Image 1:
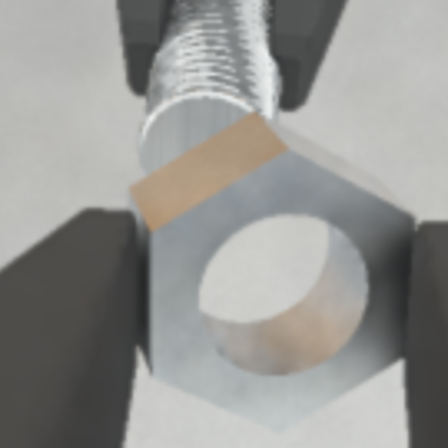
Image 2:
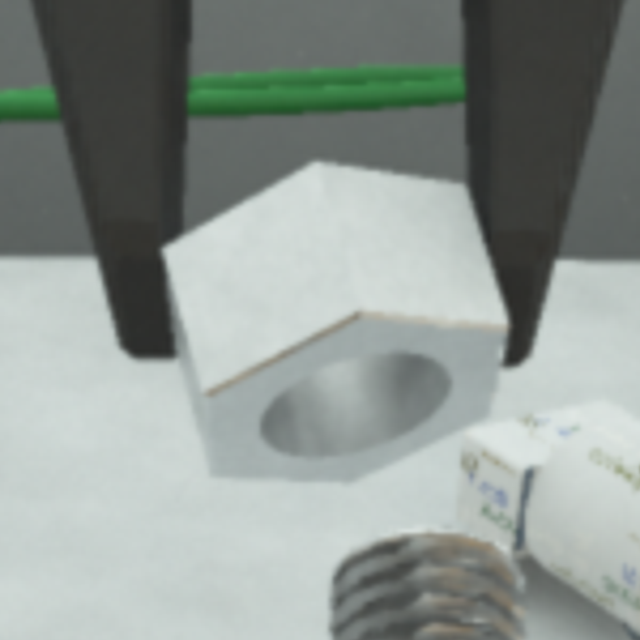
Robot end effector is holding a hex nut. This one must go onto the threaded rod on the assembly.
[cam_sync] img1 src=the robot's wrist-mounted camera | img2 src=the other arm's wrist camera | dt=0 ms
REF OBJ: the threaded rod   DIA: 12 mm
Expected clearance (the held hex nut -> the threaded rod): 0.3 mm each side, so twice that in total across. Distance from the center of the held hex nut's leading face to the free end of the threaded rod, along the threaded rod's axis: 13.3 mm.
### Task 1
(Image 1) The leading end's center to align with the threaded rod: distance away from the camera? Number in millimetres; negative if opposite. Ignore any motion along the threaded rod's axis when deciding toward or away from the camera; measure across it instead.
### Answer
-1

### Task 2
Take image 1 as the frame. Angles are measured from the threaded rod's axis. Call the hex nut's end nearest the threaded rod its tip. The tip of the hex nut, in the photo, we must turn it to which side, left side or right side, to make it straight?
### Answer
right

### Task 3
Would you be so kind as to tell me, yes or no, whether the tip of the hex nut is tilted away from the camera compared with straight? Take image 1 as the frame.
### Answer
Yes

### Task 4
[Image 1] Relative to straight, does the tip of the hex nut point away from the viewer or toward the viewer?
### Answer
away
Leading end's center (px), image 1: [250, 248]
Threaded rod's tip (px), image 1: [206, 155]
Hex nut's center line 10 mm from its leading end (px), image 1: [283, 296]
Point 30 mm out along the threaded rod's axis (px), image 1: [182, 355]
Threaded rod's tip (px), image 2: [426, 578]
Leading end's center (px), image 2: [356, 407]
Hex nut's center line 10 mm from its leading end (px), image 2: [315, 269]
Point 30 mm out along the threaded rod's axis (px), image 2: [418, 192]
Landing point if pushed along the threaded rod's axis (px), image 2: [356, 587]
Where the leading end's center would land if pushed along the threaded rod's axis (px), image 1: [255, 168]

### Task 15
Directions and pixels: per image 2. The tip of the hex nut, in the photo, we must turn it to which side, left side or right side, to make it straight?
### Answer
left

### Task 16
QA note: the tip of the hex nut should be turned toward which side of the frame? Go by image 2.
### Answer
Left
